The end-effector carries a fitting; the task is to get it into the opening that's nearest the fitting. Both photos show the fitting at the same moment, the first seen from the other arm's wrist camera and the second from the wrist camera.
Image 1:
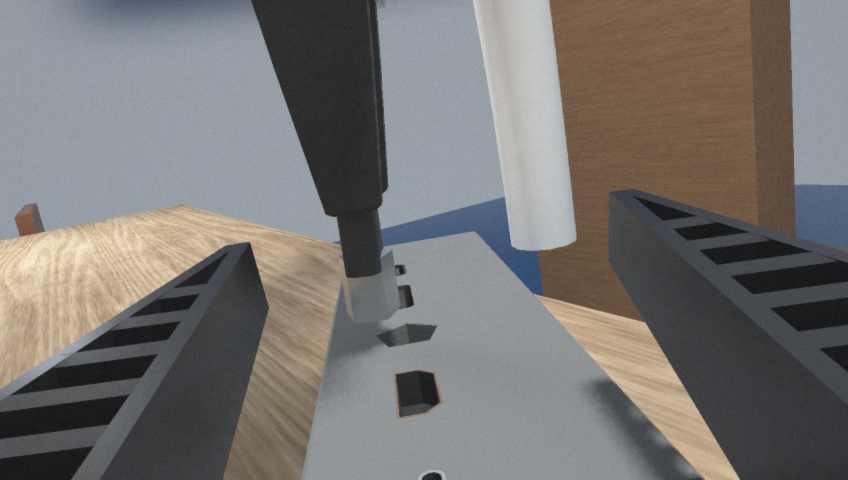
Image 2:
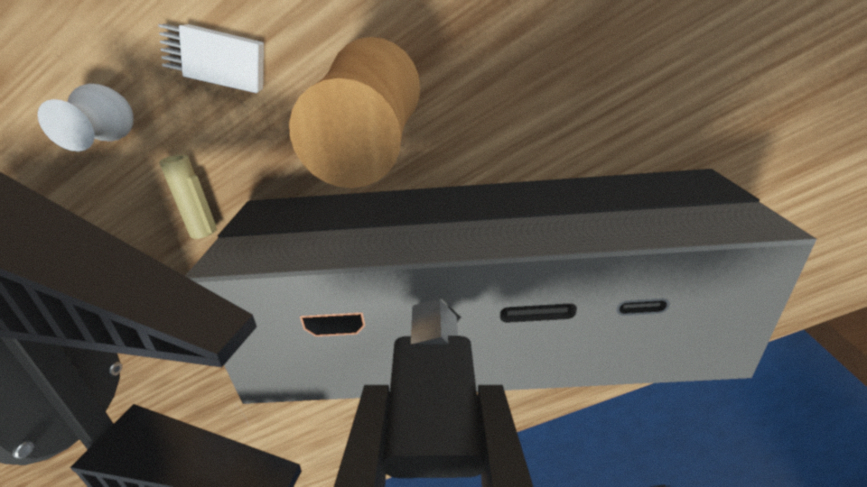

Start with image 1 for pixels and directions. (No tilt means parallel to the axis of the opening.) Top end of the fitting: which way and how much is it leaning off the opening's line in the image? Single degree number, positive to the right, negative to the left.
2°
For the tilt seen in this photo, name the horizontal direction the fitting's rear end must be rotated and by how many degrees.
Left, 2°
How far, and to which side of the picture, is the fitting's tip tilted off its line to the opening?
2° to the left
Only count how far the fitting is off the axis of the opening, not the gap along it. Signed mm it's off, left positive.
7.9 mm
